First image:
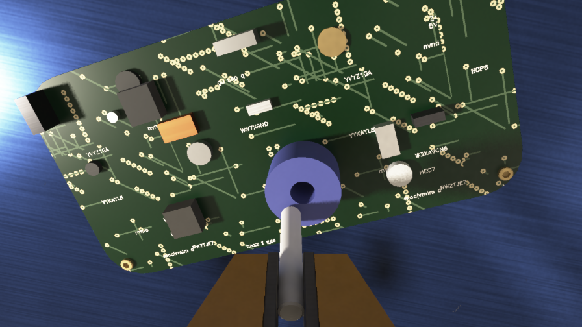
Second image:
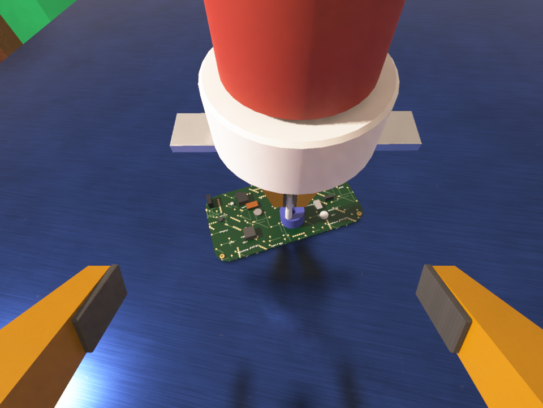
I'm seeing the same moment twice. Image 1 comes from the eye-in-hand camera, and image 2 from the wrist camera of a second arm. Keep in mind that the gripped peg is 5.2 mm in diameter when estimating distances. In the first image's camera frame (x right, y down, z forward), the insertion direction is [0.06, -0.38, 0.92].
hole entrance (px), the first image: (302, 192)
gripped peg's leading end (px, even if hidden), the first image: (291, 213)
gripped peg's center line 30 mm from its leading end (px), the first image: (291, 295)
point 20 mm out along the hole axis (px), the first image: (299, 233)
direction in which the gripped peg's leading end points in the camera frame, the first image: [0.00, -0.46, 0.89]
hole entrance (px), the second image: (292, 210)
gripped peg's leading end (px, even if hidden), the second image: (288, 216)
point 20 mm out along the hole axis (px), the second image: (291, 196)
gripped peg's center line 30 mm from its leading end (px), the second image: (289, 197)
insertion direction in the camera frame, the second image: [0.08, 0.56, 0.83]
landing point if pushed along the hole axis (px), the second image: (288, 217)
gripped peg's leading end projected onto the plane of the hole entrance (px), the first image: (291, 213)

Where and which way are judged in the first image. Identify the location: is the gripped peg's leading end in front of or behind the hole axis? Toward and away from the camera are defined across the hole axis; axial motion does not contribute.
behind

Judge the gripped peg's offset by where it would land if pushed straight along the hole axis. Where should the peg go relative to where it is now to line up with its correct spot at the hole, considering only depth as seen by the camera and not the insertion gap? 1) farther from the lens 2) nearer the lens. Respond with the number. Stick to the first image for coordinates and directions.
2

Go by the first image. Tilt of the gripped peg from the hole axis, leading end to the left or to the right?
left

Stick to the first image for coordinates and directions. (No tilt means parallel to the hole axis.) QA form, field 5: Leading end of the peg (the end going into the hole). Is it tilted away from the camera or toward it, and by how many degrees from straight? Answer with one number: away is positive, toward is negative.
-4°

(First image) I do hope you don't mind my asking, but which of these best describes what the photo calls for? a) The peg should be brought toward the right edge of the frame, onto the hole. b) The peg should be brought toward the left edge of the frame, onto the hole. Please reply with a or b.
a

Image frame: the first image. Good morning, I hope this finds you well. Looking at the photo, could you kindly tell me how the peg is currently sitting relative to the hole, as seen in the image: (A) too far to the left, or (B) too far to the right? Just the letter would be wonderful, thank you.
A

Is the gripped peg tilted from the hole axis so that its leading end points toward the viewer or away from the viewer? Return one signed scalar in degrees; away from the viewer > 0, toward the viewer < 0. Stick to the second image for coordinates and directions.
5

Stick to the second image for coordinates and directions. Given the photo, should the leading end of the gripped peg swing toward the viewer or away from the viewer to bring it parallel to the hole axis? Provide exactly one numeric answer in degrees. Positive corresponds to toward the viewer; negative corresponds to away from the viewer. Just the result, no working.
5
